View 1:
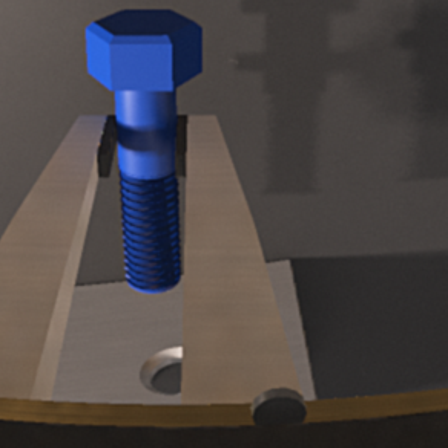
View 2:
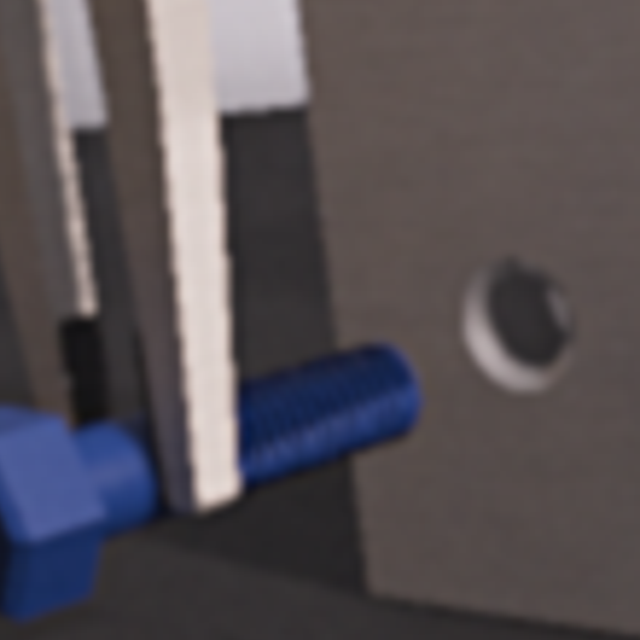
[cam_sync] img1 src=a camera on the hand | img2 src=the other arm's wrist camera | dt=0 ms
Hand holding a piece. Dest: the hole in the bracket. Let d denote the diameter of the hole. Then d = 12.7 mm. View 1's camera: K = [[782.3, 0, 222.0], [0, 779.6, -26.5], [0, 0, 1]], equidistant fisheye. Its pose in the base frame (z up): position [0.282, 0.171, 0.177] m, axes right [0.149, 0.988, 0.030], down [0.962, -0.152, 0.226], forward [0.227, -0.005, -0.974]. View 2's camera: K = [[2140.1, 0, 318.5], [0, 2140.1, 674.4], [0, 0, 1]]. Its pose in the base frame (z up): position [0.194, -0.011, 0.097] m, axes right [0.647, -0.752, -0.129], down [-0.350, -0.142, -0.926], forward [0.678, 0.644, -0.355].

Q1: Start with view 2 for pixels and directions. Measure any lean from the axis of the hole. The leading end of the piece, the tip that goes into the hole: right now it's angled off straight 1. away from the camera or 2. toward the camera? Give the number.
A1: 2
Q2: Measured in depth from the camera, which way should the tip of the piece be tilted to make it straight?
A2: Away from the camera
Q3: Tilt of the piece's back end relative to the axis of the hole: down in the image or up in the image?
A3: Up
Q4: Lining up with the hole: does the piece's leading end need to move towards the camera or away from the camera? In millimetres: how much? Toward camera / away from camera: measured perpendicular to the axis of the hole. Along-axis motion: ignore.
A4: 0.5 mm towards
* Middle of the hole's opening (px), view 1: (175, 370)
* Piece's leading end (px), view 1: (153, 278)
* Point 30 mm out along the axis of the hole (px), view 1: (149, 266)
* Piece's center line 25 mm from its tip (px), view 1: (149, 177)
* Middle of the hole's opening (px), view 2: (518, 324)
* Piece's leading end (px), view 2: (388, 390)
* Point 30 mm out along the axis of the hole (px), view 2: (364, 387)
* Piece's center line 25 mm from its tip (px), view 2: (218, 445)
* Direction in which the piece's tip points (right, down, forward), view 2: [0.75, -0.31, 0.58]
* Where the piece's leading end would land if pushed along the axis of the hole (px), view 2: (519, 335)
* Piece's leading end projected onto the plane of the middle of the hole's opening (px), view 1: (175, 366)
